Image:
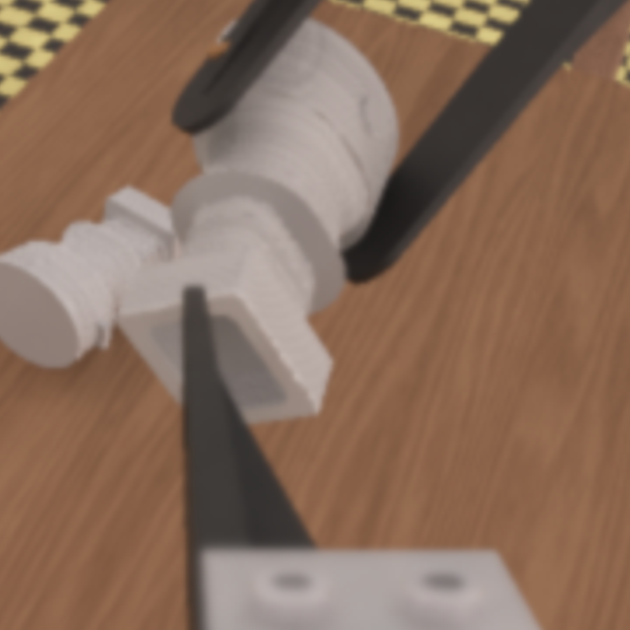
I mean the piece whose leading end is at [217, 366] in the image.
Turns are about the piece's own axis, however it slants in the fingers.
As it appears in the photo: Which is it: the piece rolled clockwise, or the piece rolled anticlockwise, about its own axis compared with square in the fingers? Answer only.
Clockwise
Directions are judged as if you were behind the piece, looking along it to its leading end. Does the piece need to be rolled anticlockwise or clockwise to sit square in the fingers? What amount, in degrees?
Clockwise, 14°
